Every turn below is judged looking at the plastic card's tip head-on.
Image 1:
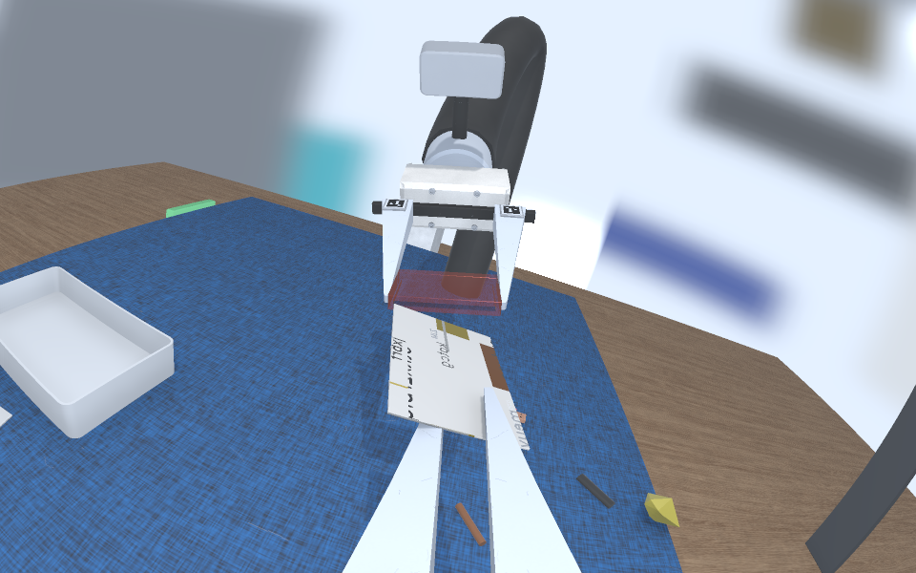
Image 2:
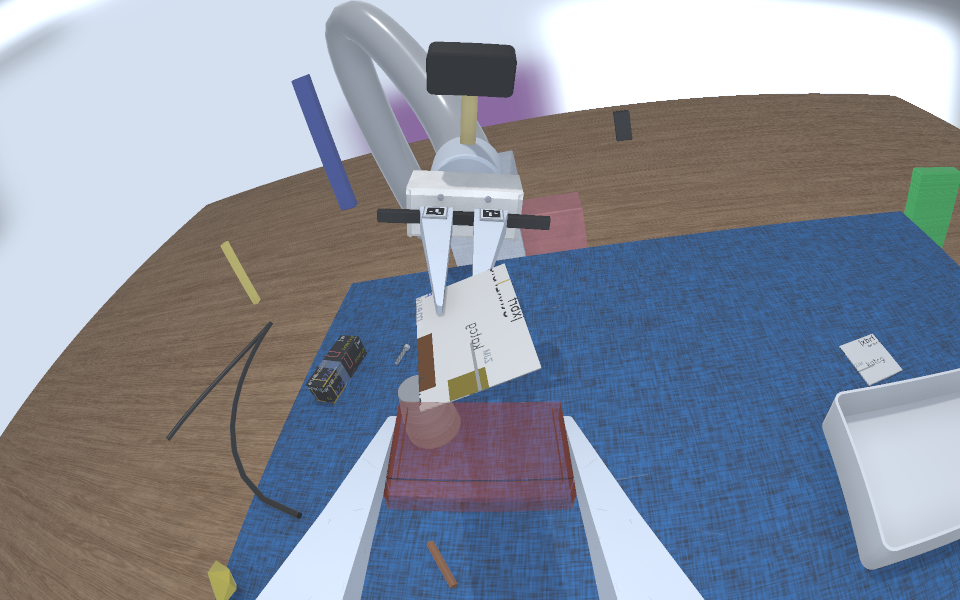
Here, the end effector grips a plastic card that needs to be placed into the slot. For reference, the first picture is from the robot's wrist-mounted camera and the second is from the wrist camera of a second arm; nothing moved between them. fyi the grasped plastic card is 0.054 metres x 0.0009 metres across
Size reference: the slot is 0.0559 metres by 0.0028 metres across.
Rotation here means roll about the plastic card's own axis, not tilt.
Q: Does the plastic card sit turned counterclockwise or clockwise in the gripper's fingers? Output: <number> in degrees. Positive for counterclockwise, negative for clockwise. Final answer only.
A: 24
